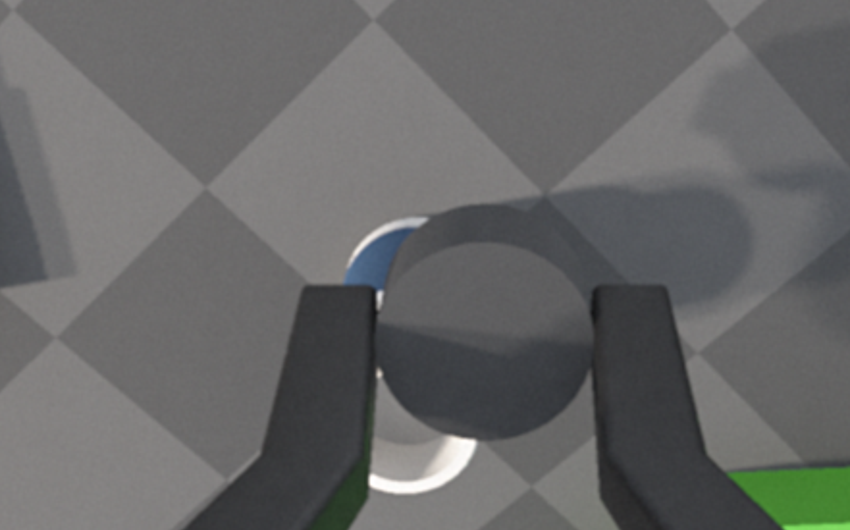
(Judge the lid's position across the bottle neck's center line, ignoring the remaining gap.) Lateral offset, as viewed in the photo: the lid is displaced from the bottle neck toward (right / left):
Right
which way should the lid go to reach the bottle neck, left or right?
left
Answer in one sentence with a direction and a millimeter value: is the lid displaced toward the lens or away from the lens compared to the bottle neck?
It is displaced 20.6 mm toward the lens.
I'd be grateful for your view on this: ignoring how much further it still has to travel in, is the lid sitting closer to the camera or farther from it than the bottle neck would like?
closer
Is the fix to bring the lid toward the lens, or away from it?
Away from the lens, 20.6 mm.
